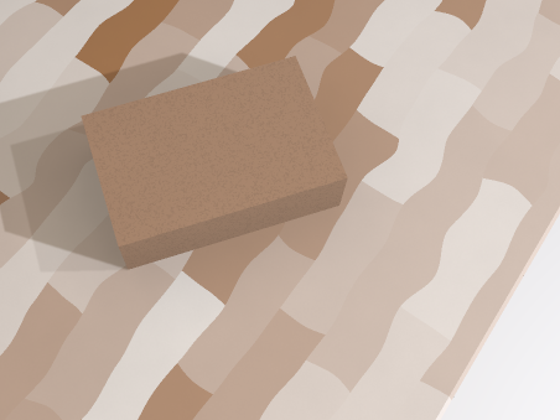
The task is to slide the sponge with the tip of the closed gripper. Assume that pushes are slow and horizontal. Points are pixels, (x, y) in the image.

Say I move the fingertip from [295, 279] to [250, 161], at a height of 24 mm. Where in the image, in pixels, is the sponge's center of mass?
[212, 161]

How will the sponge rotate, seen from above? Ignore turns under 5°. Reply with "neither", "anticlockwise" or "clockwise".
anticlockwise
